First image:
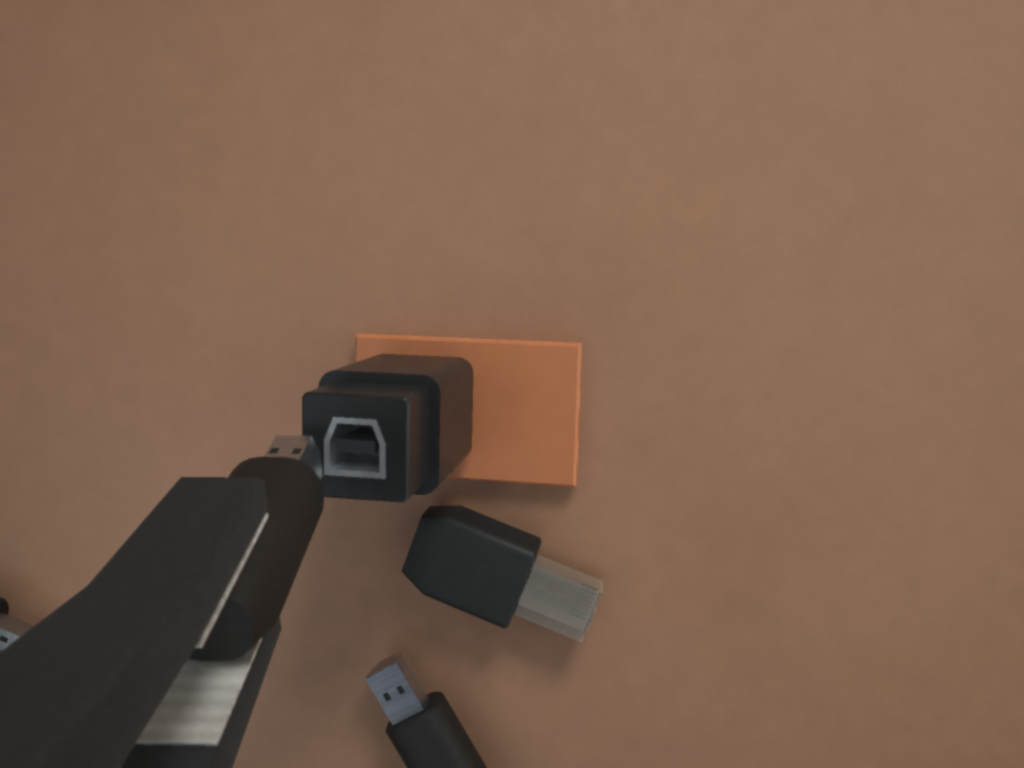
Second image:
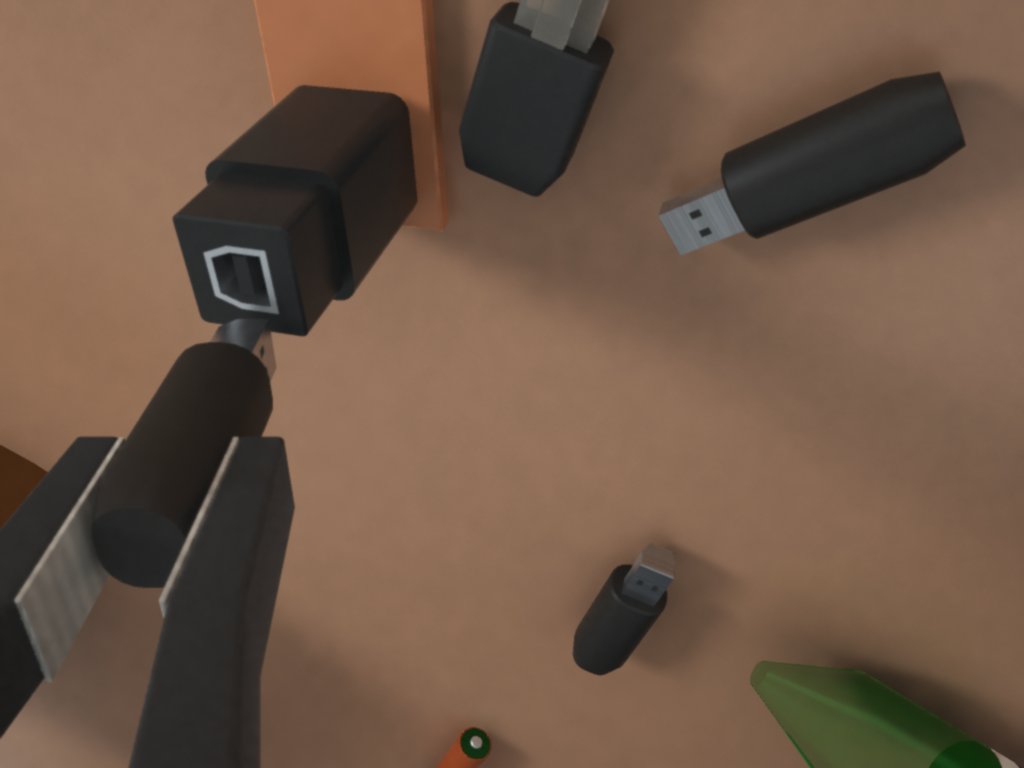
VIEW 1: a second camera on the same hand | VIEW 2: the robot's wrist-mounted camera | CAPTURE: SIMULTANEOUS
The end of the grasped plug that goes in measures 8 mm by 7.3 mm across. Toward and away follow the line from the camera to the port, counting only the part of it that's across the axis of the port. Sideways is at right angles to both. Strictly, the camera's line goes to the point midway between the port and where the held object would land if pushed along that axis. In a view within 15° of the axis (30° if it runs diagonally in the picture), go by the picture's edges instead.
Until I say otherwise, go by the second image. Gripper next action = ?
Tilt the grasped plug's rear end 6° to the left and 16° further from the camera, pivoting on its tip. Move the grasped plug 6 mm to the left and 6 mm nearer to the camera. Then slide it straight in.
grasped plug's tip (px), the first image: (296, 455)
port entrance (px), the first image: (354, 447)
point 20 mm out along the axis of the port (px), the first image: (308, 476)
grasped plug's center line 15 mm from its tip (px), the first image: (272, 502)
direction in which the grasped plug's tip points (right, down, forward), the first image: [0.02, -0.39, 0.92]
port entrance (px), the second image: (240, 278)
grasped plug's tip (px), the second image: (247, 343)
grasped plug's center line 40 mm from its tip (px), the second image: (154, 523)
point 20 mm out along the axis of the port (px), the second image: (164, 364)
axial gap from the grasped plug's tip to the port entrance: 4 mm
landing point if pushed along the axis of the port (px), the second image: (259, 328)
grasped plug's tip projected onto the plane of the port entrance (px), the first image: (304, 450)
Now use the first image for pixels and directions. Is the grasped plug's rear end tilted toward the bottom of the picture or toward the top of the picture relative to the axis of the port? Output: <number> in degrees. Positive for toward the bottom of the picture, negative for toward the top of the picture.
+17
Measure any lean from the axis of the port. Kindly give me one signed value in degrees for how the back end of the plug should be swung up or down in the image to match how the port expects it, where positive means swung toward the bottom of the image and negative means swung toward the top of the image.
-17°
